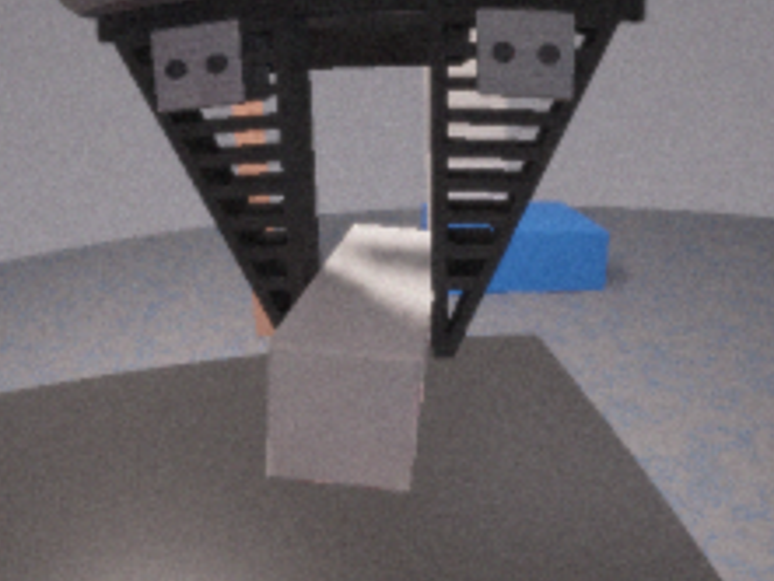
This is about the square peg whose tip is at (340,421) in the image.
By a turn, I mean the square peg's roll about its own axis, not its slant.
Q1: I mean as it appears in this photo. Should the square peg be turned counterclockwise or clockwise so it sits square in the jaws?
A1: Counterclockwise
